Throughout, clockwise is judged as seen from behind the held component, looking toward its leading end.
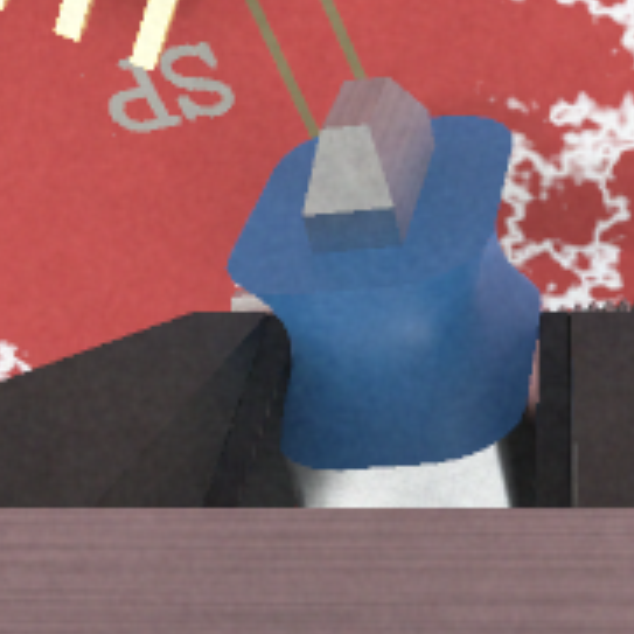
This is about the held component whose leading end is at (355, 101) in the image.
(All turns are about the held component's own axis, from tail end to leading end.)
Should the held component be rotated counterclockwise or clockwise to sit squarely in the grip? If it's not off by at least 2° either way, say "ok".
Clockwise
